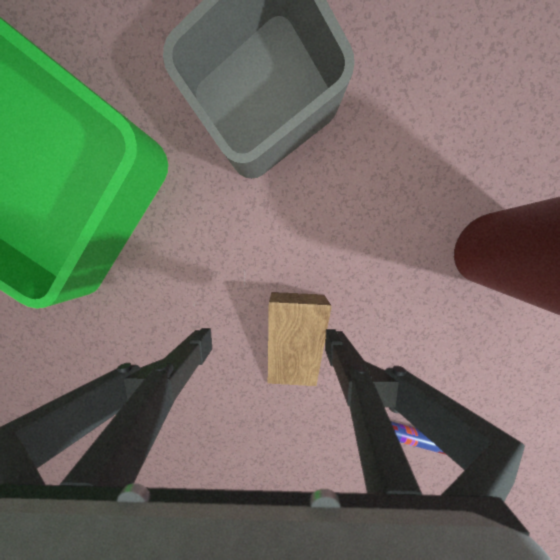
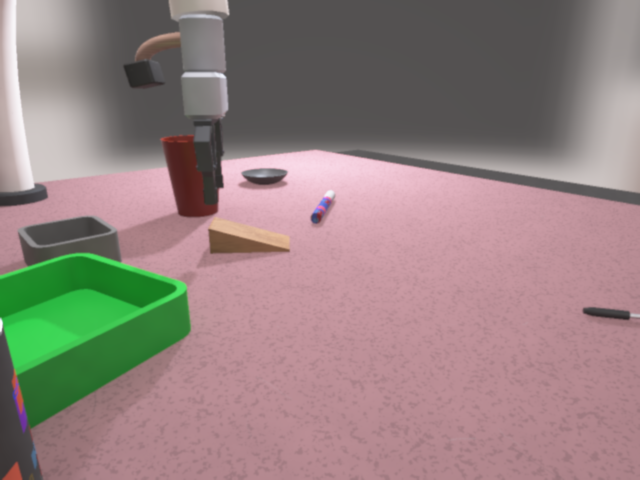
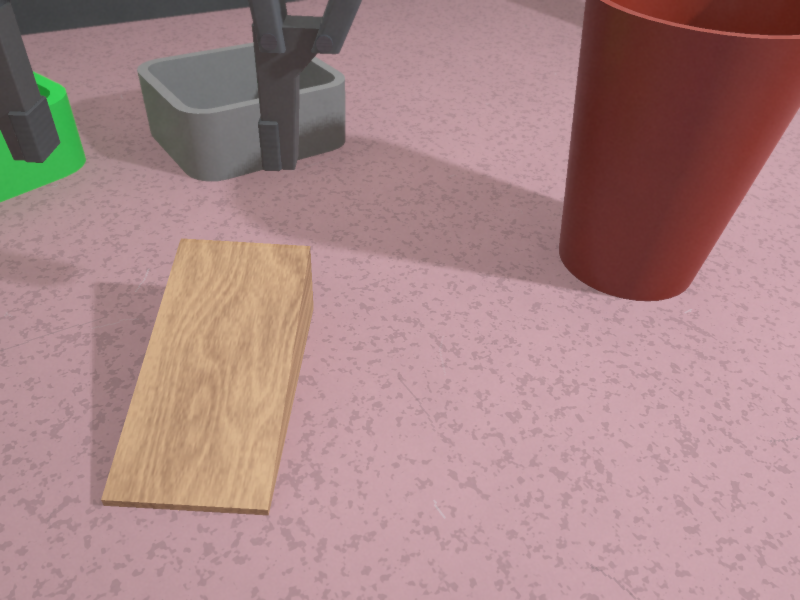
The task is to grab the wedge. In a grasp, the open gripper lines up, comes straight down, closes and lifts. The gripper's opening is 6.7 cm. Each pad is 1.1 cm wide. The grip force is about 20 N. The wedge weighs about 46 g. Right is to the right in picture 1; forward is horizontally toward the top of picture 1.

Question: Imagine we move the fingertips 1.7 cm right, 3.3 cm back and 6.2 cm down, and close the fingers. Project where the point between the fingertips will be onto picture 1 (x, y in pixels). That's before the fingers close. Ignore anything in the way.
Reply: (293, 340)

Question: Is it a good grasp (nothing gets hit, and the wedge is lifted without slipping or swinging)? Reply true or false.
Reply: true

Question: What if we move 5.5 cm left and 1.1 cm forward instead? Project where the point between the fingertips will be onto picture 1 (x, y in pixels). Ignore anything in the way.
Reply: (174, 320)

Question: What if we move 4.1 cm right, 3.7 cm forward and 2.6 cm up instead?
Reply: (358, 289)
